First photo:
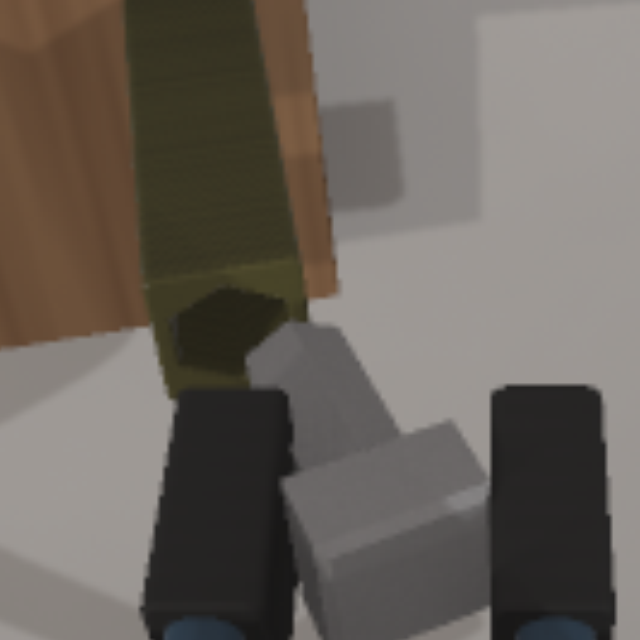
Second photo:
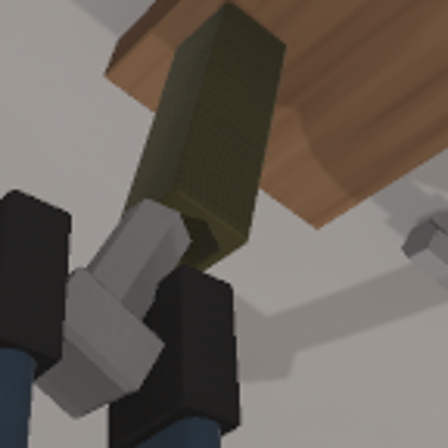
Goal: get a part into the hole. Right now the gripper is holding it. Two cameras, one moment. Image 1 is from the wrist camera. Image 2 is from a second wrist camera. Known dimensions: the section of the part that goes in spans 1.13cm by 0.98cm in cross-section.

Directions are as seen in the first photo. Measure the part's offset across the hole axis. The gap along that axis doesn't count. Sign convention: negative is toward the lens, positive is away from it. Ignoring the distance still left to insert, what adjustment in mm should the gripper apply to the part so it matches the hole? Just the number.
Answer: -2.5
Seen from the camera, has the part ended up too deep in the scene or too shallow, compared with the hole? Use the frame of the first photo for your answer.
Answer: Too deep
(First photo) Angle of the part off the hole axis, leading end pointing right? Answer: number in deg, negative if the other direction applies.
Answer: -13
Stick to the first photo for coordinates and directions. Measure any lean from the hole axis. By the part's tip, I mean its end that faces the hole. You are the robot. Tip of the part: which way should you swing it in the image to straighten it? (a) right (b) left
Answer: a
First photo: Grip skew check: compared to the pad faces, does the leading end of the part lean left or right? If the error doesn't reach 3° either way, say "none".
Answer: Left
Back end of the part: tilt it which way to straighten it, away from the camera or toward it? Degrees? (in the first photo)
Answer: Away from the camera, 5°
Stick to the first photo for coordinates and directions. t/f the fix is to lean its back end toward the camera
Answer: false
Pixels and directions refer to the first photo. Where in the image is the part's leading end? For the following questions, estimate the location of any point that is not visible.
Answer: (293, 359)
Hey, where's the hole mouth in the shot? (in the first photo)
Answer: (233, 334)
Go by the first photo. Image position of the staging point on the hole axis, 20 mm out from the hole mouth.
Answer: (253, 491)
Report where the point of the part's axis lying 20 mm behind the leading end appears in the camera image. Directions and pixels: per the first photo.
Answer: (366, 493)
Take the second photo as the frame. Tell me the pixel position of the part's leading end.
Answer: (159, 224)
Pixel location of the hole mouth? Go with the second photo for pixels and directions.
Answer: (179, 240)
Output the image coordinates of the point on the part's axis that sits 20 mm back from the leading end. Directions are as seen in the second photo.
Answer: (100, 312)
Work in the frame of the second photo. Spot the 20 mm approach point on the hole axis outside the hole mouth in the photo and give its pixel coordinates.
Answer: (153, 341)
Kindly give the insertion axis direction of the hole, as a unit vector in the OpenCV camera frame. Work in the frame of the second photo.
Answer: [0.23, -0.67, 0.70]
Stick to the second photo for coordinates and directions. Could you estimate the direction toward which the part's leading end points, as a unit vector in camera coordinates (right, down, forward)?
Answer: [0.44, -0.57, 0.69]
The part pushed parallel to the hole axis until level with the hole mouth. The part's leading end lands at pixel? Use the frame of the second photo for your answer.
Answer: (162, 214)
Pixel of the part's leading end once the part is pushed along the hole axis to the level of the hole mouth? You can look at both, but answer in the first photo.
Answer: (291, 344)
